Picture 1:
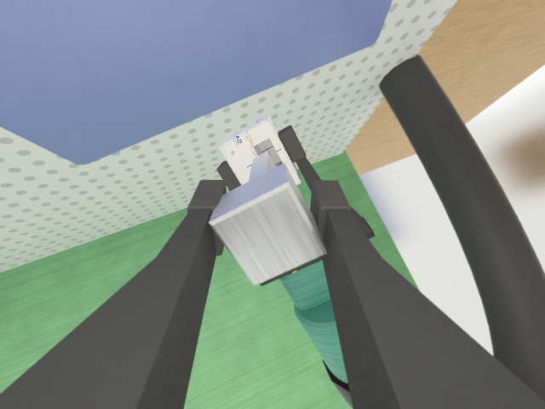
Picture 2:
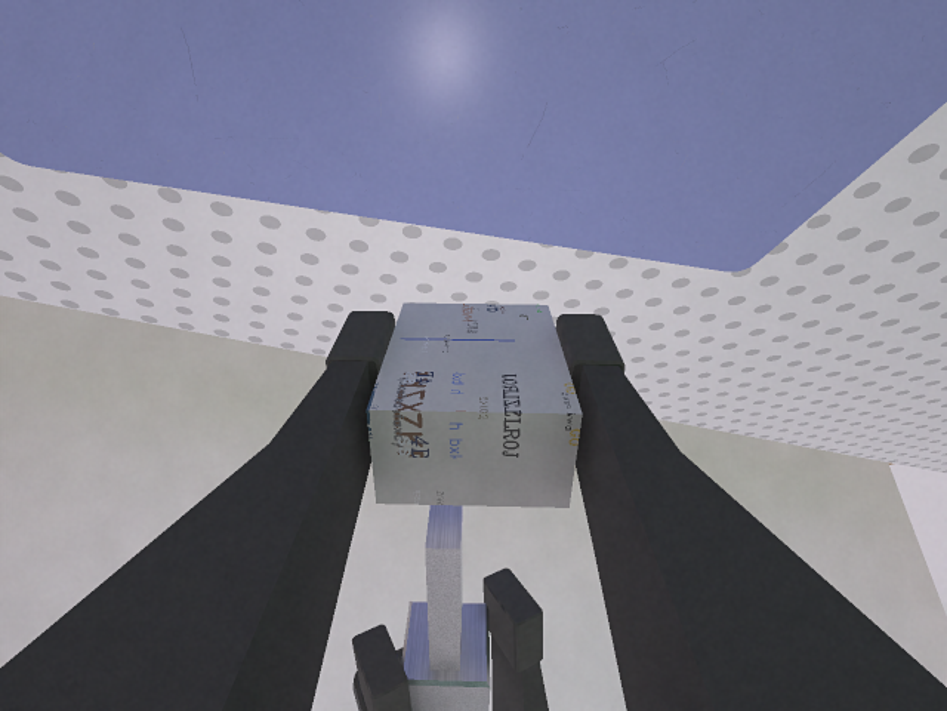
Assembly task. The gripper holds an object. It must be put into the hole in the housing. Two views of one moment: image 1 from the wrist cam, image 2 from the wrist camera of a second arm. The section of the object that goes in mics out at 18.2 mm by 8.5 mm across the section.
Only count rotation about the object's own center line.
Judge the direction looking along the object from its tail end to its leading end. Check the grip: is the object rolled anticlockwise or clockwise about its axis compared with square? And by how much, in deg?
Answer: 28.6° anticlockwise

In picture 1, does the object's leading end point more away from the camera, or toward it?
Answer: Away

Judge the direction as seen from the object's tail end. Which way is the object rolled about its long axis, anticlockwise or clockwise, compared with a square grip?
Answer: Anticlockwise

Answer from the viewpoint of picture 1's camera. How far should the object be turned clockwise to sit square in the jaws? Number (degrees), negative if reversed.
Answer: 28.6

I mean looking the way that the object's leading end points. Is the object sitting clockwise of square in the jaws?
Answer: No
